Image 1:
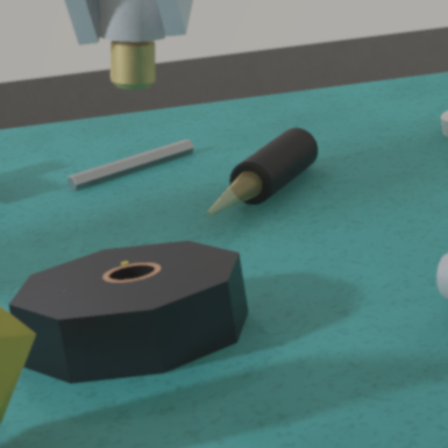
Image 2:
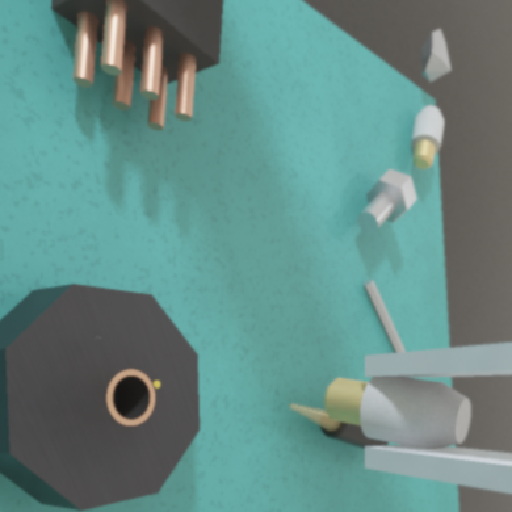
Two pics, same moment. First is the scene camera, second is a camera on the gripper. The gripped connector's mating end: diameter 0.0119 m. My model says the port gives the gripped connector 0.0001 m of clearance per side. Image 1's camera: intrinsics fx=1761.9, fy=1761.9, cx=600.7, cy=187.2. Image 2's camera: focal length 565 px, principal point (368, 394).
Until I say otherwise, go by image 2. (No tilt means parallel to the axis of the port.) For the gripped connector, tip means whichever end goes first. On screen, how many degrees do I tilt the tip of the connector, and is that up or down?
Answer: 8°, down
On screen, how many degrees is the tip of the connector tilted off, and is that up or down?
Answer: 8°, up
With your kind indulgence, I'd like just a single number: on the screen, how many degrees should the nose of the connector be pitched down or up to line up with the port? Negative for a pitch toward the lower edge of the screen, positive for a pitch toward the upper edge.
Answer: -8°
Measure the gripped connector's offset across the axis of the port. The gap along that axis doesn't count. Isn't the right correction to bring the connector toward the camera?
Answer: Yes
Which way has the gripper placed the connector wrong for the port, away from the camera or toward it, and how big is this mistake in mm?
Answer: Away from the camera, 32 mm.
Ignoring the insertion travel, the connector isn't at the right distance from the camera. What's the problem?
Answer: It's too far from the camera.
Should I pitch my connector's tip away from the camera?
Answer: Yes.
